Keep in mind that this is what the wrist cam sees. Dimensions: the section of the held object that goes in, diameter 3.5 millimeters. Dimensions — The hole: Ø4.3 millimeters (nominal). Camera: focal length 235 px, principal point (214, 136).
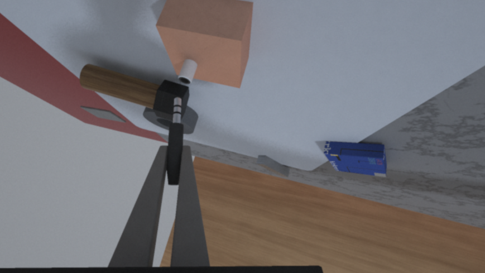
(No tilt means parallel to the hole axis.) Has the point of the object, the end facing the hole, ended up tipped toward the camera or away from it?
Away from it
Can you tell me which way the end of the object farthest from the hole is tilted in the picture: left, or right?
Right
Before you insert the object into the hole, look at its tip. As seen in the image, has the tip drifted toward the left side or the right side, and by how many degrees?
The left side, 15 degrees
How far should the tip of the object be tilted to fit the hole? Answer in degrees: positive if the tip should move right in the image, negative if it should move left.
+15°
